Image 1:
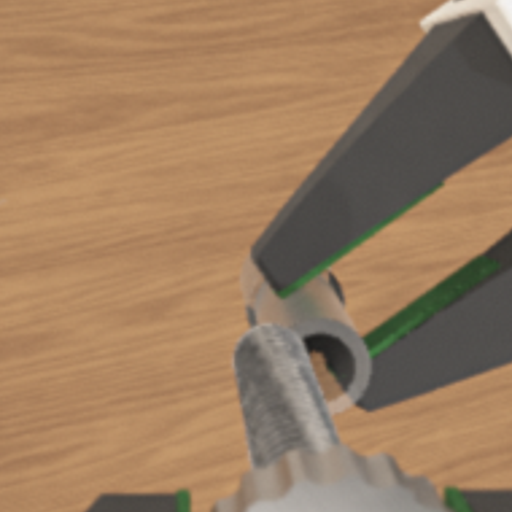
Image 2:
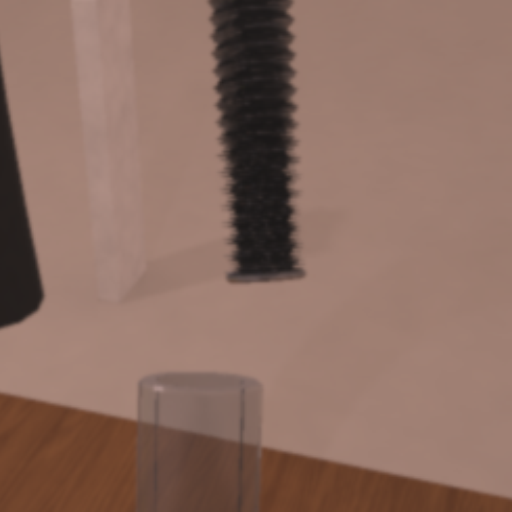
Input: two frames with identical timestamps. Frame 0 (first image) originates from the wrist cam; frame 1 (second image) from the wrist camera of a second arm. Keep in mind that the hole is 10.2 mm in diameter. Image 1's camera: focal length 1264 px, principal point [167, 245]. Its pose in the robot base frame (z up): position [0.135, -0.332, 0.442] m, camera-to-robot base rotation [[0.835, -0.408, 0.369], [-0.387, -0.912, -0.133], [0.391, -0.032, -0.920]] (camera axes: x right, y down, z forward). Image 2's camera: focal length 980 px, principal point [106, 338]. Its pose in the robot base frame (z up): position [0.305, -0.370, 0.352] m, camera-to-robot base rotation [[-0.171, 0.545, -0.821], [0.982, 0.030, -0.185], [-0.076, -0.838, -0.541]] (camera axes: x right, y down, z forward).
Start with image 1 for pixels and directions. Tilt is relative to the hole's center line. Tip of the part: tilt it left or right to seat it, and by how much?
Right by 2°

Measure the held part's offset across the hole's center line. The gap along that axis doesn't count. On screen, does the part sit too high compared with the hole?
Yes

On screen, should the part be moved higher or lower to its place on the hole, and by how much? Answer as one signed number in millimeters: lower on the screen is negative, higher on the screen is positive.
-4 mm

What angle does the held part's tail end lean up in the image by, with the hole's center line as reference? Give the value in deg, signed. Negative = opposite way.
-4

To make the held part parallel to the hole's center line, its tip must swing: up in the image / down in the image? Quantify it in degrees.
4° down
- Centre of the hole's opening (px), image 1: [319, 368]
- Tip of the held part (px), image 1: [268, 357]
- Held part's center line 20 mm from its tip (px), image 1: [283, 411]
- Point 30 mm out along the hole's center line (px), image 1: [344, 431]
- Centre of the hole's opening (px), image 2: [200, 380]
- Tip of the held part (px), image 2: [265, 279]
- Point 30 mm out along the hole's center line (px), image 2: [205, 118]
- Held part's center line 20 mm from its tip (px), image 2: [256, 109]
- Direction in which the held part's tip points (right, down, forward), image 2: [0.07, 0.99, 0.10]
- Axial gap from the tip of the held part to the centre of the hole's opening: 1.2 cm
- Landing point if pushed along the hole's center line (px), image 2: [262, 375]
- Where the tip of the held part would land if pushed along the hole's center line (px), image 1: [264, 337]
